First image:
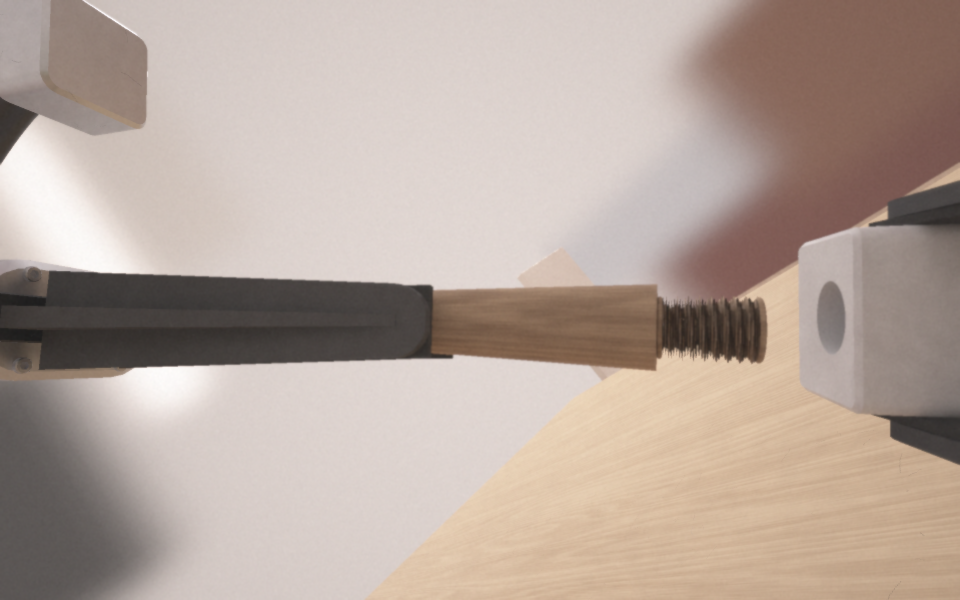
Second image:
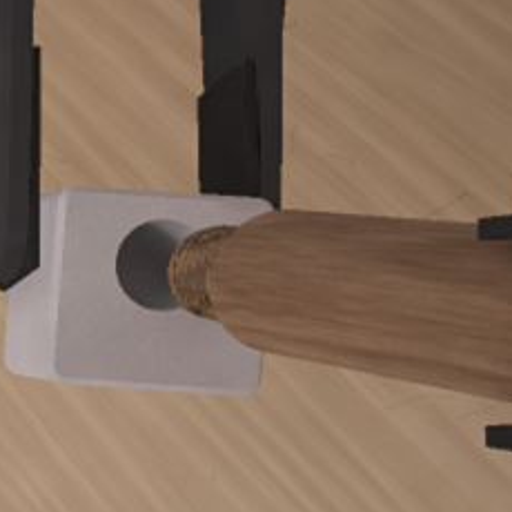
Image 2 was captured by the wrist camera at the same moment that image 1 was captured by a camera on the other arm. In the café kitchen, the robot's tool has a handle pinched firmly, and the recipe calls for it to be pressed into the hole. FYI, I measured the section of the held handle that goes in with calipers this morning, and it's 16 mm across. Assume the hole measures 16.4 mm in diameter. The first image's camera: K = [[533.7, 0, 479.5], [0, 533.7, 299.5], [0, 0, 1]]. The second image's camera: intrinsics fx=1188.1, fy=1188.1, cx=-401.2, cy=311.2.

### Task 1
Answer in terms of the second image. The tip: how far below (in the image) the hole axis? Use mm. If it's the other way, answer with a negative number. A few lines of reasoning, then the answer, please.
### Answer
Tip at (214, 272), hole at (162, 265)
Gap along the axis ≈ 13.6 mm
Pushed straight in, it lands at (178, 274)
Its miss has a component of 10.0 px toward the bottom of the picture
Scale that way ≈ 5.63 px/mm
Offset = 10.0 / 5.63 = 1.8 mm
So: 1.8

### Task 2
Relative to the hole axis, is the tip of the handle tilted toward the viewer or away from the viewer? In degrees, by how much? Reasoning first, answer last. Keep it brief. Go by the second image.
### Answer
Tip at (214, 272)
50 mm back along its center line: (392, 297)
If it were straight, that would be at (404, 263)
The difference has a component of 13.1 px toward the viewer
At about 8.29 px/mm, that's 13.1 / 8.29 = 1.6 mm
Its back end leans asin(1.6 / 50) = 2° that way, so its tip points away from the viewer
So: 2 degrees away

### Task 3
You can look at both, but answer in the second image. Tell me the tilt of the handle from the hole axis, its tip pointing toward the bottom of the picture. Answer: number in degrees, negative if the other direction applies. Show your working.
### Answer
Tip at (214, 272)
50 mm back along its center line: (392, 297)
If it were straight, that would be at (404, 263)
The difference has a component of 33.3 px toward the bottom of the picture
At about 8.05 px/mm, that's 33.3 / 8.05 = 4.1 mm
Its back end leans asin(4.1 / 50) = 5° that way, so its tip points toward the top of the picture
So: -5

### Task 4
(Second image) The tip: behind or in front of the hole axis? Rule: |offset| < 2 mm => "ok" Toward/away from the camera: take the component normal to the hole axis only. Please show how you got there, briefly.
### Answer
The second image: tip at (214, 272), hole at (162, 265)
The first image: tip at (761, 330), hole at (830, 317)
Let g be the gap along the axis, d the offset away from the second image's camera, and s the offset downward in the second image
s ≈ 1.8 mm
In the second image it looks 7.8 mm out along the axis: 0.39 g + 0.92 d - 0.01 s = 7.8
In the first image it looks 13.3 mm out along the axis: 0.95 g - 0.03 d + 0.32 s = 13.3
Solving: g = 13.5 mm, d = 2.8 mm
So: Behind
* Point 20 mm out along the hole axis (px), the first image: (732, 317)
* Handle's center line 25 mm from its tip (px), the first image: (648, 327)
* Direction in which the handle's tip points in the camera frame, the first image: [0.94, 0.01, -0.33]
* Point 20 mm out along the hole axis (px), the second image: (215, 261)
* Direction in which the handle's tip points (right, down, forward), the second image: [0.07, -0.09, 0.99]
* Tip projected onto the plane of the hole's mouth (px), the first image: (828, 330)

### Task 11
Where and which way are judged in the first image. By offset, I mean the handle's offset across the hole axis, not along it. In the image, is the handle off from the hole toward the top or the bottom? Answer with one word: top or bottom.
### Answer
bottom

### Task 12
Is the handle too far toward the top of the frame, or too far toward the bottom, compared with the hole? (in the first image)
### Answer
Too far toward the bottom
